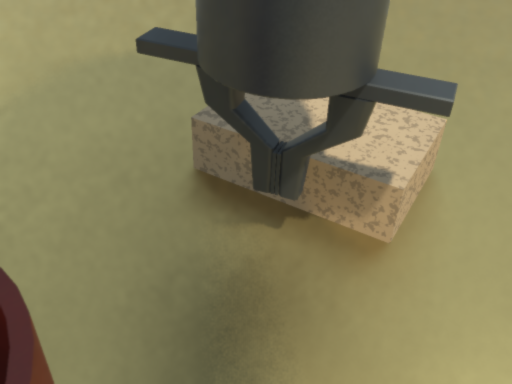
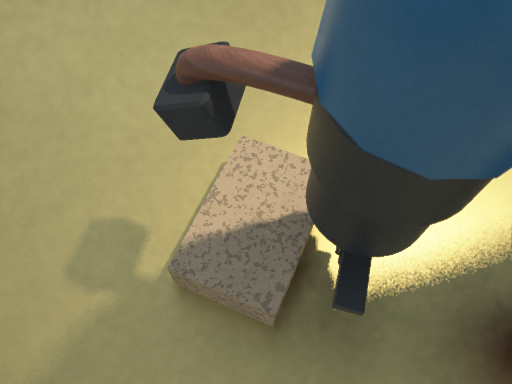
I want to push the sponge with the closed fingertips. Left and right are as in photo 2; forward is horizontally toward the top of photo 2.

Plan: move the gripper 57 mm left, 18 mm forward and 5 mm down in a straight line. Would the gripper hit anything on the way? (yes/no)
yes
